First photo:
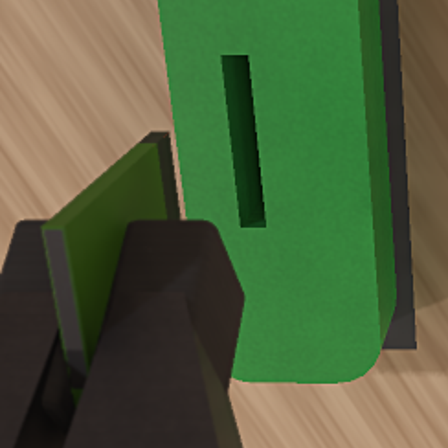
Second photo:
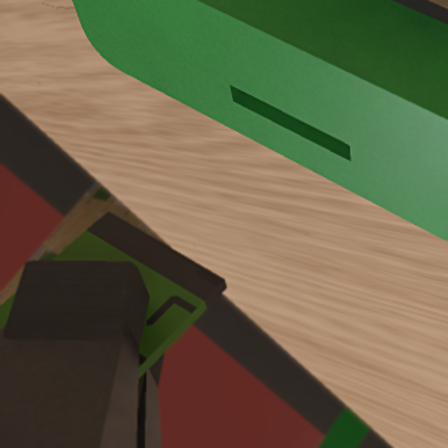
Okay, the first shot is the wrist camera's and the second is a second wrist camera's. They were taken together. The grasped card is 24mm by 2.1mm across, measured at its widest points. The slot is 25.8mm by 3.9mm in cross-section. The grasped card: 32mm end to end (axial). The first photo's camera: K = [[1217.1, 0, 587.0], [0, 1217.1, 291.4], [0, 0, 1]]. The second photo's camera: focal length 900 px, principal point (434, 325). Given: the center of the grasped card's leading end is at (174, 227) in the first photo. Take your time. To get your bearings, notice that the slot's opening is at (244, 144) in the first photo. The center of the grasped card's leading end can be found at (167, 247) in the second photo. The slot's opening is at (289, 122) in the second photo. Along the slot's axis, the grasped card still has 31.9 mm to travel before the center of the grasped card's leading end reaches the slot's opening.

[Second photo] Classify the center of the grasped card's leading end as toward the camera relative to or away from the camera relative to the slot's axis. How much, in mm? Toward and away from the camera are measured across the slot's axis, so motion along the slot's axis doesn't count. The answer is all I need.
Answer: Toward, 0.1 mm

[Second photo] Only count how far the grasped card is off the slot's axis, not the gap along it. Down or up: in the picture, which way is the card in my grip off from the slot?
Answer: down

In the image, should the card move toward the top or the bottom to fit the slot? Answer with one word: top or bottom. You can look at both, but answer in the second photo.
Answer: top

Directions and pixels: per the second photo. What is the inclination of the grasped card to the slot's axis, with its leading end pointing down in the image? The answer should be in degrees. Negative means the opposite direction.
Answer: 0
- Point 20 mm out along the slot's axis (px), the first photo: (205, 188)
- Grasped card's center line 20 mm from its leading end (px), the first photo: (116, 294)
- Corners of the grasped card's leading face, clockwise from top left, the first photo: (151, 130), (169, 130), (195, 318), (178, 318)
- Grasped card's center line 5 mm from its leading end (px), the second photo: (144, 269)
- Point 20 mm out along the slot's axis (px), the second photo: (212, 195)
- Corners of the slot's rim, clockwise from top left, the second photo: (229, 84), (349, 145), (351, 161), (233, 101)
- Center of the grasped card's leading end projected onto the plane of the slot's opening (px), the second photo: (294, 127)
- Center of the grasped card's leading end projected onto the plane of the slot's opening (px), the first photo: (241, 150)

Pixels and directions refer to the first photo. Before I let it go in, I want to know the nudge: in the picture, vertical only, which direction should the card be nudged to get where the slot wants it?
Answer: Up

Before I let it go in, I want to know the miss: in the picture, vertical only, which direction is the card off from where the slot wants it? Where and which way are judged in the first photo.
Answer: Down
